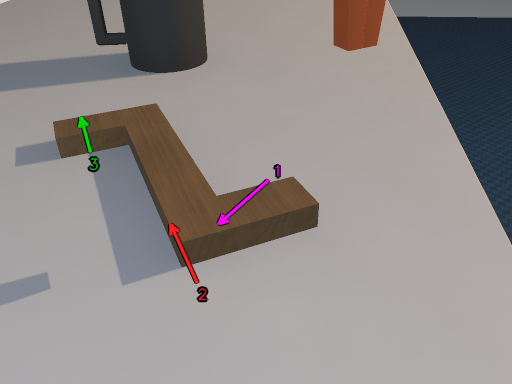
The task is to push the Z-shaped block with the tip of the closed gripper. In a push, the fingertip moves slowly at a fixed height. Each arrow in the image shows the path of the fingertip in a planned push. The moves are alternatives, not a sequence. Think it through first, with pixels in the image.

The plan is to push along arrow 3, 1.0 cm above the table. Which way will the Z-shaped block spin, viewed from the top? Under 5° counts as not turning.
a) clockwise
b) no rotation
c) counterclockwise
Center of mass: [166, 166]
Path: [90, 151] to [81, 118]
Looking along the push, its line passes 3.8 cm left of the center of mass.
Pushing on the left turns it clockwise.
Answer: a

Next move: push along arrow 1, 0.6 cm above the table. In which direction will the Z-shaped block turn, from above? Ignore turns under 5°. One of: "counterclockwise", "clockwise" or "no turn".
Center of mass: [166, 166]
Path: [267, 180] to [219, 223]
Looking along the push, its line passes 5.6 cm left of the center of mass.
Pushing on the left turns it clockwise.
Answer: clockwise
